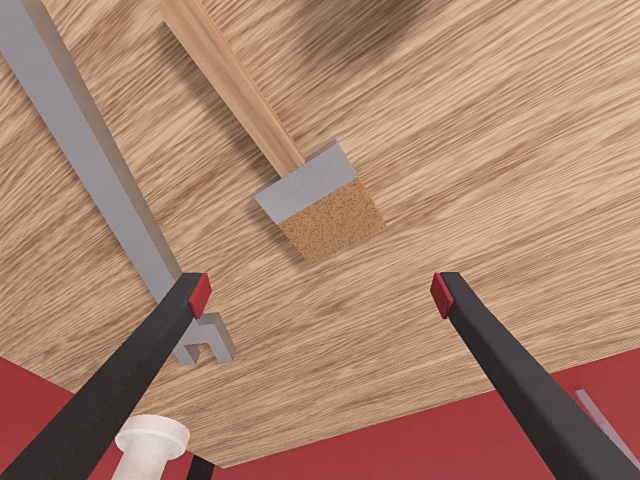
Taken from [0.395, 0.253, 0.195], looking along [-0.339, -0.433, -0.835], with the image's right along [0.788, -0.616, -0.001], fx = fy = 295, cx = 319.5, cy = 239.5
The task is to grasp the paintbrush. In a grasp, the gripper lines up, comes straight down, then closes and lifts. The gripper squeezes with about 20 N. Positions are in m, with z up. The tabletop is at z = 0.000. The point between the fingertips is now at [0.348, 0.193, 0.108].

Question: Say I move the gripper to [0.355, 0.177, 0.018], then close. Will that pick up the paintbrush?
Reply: No

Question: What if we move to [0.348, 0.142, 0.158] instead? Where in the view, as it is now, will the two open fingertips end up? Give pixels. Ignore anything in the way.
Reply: [282, 479] and [552, 479]

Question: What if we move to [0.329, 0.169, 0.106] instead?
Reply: [224, 329] and [417, 329]

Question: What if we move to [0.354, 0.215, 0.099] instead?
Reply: [180, 222] and [412, 222]

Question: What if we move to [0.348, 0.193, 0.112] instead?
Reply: [206, 289] and [435, 288]
